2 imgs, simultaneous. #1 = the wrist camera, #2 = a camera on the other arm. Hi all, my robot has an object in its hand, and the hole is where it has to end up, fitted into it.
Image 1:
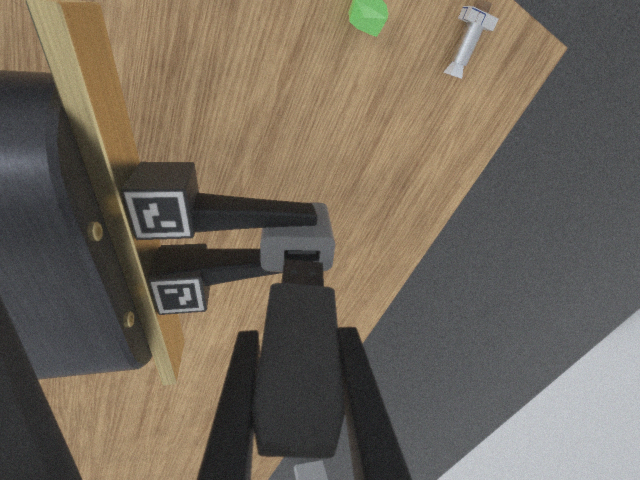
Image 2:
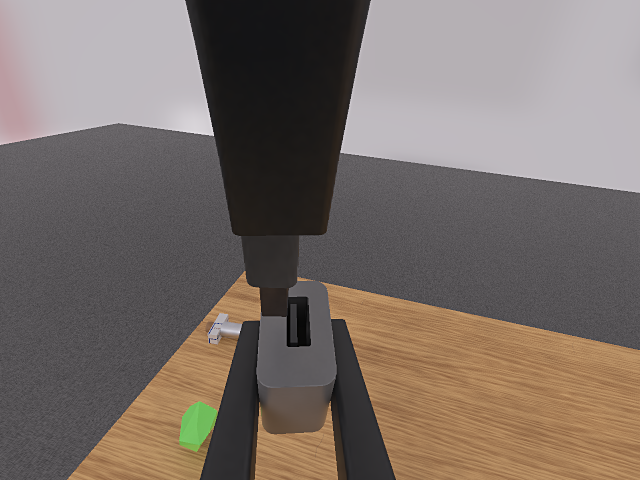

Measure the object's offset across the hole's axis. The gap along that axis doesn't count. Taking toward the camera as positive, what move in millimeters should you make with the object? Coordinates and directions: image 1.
-4.4 mm

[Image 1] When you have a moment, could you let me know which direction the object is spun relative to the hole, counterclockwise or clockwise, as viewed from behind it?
Clockwise

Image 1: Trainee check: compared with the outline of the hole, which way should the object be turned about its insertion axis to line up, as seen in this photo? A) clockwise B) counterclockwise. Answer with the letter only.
B

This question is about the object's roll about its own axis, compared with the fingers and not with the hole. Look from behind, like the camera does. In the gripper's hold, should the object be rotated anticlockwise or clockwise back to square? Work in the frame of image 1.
It should be rotated anticlockwise by 4 degrees.

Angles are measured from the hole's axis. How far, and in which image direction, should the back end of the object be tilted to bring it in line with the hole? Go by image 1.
4° to the right

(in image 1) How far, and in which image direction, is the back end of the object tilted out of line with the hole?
4° to the left
